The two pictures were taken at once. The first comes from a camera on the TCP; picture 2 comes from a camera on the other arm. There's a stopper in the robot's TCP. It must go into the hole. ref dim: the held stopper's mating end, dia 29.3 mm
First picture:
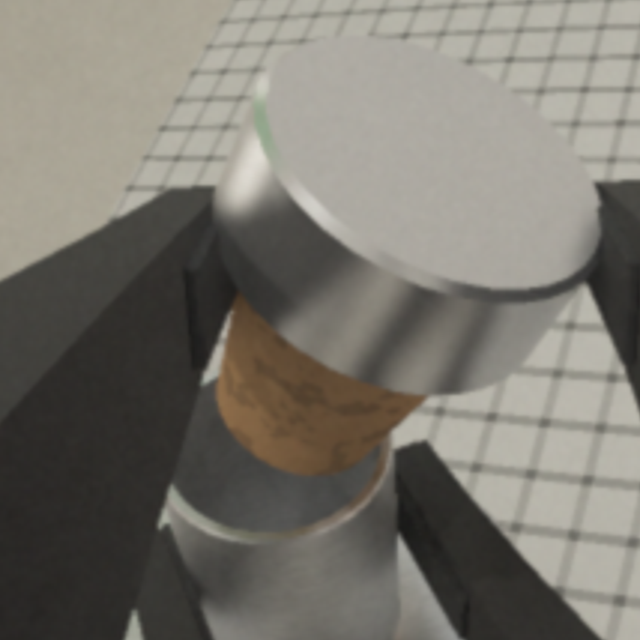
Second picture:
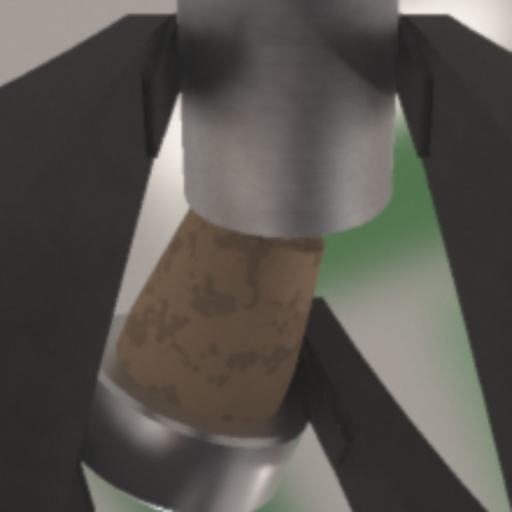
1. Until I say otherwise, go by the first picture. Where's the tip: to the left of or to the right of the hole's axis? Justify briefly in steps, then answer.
Tip at (297, 405), hole at (271, 441)
Gap along the axis ≈ 5.5 mm
Pushed straight in, it lands at (301, 430)
Its miss has a component of 30.6 px right
Scale that way ≈ 7.36 px/mm
Offset = 30.6 / 7.36 = 4.2 mm
Final answer: right
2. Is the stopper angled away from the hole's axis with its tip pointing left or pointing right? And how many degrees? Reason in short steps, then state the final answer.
Tip at (297, 405)
30 mm back along its center line: (383, 252)
If it were straight, that would be at (276, 234)
The difference has a component of 103.5 px right
At about 8.74 px/mm, that's 103.5 / 8.74 = 11.8 mm
Its back end leans asin(11.8 / 30) = 23° that way, so its tip points left
Final answer: left, 23°
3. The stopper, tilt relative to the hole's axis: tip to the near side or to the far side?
far side
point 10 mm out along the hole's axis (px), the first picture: (263, 393)
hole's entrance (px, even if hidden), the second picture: (287, 190)
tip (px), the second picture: (261, 220)
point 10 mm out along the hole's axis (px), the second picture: (287, 245)
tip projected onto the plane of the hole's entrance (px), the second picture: (260, 190)
